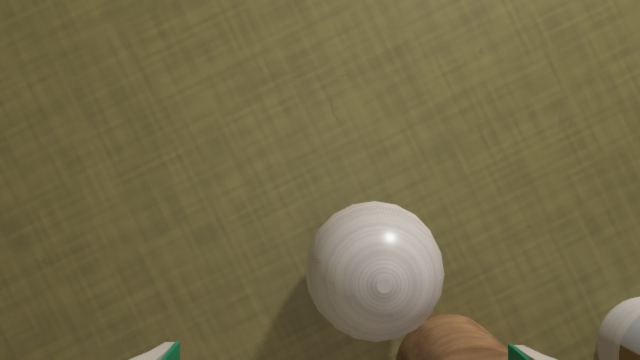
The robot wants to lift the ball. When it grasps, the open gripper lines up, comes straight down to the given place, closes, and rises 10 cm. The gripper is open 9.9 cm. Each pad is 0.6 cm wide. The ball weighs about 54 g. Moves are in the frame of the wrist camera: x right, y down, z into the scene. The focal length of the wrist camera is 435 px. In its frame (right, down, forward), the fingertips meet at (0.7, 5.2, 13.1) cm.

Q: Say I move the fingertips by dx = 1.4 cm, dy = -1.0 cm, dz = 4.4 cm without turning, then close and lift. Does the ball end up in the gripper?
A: Yes

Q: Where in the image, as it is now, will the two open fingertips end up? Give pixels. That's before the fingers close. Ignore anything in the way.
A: (249, 283) and (494, 286)

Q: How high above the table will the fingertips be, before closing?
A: 3.1 cm

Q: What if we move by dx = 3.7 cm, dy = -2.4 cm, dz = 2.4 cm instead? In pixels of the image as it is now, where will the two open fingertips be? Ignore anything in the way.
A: (306, 257) and (582, 260)

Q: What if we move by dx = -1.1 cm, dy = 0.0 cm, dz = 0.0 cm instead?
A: (145, 350) and (472, 353)

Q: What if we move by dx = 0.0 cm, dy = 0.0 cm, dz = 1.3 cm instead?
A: (192, 335) and (490, 337)
